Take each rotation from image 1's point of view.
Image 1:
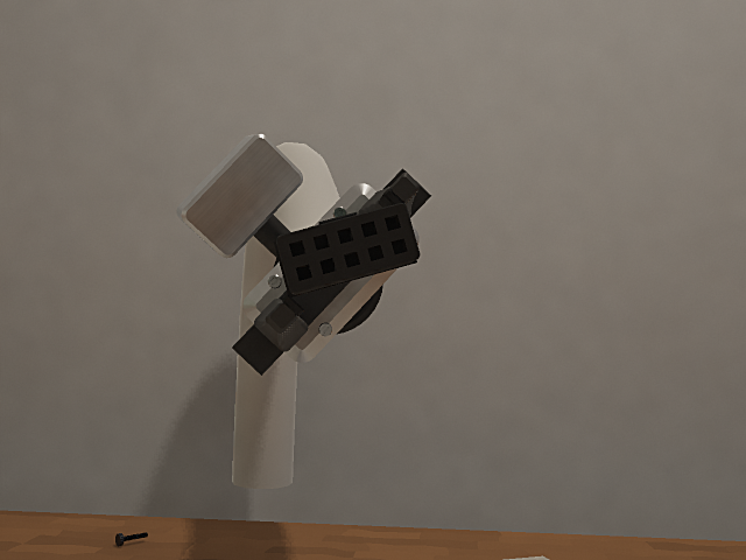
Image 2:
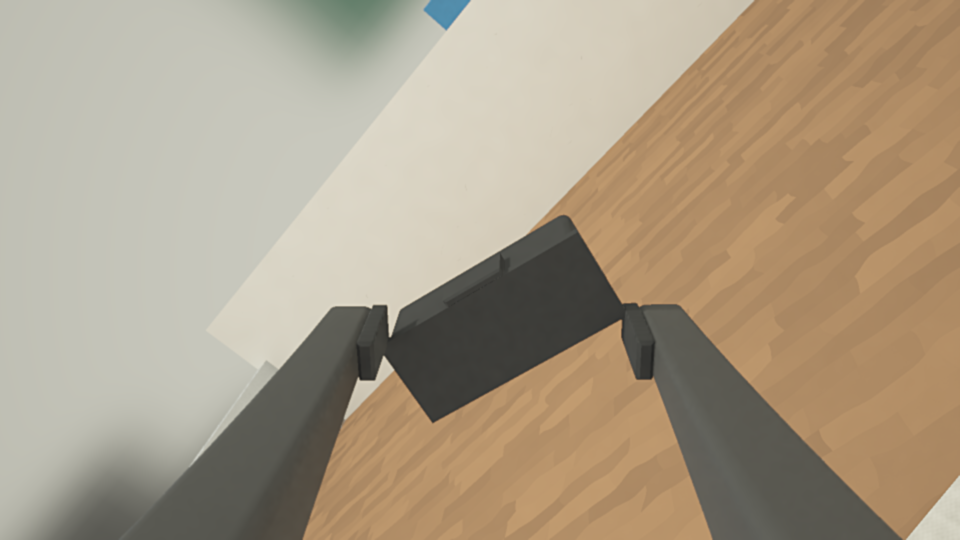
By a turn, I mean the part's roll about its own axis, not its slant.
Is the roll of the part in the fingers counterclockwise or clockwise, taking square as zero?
Clockwise
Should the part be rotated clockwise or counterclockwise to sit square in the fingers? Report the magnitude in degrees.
Counterclockwise, 31.1 degrees
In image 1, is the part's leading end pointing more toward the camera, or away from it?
Toward
